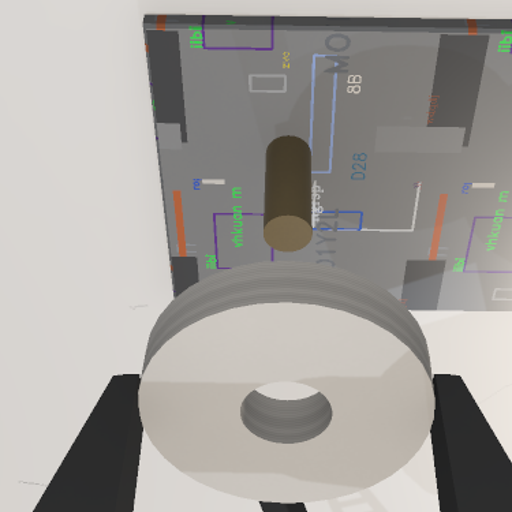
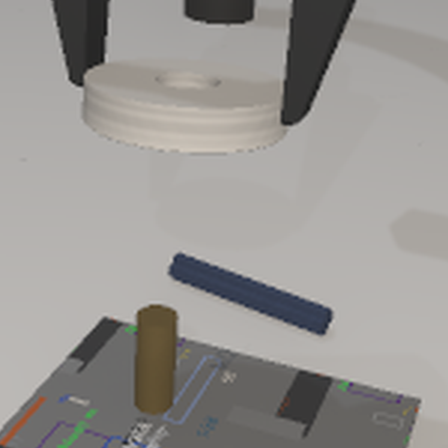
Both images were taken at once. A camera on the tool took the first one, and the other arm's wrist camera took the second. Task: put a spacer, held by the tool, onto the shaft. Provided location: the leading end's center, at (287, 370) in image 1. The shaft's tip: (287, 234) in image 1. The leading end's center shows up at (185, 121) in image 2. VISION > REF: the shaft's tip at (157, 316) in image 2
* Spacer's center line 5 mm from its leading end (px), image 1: (286, 391)
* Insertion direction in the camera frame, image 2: [-0.04, 0.89, 0.45]
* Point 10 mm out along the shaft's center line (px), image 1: (287, 267)
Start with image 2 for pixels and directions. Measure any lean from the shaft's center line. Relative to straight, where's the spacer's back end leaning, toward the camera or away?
It's leaning away from the camera.
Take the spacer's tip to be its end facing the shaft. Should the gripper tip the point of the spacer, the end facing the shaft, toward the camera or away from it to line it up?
Away from it
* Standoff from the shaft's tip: 46.8 mm
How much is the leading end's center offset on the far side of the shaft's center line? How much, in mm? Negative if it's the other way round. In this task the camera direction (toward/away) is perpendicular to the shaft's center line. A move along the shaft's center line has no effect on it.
+10.9
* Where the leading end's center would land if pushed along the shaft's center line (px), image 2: (176, 293)
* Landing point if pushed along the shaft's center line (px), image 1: (288, 190)
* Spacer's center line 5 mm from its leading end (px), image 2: (186, 101)
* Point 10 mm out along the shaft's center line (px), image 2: (158, 281)
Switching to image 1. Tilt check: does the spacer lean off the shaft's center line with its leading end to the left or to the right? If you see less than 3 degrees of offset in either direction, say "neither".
neither
